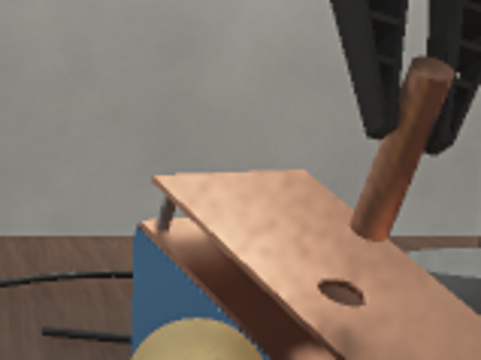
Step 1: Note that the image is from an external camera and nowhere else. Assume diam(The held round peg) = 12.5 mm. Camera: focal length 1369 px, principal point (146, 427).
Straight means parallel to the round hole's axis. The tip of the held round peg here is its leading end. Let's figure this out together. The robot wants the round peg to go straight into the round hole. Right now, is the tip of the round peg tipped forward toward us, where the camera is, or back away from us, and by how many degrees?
Back away from us, 9 degrees.

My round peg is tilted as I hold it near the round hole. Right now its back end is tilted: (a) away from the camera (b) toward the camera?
b
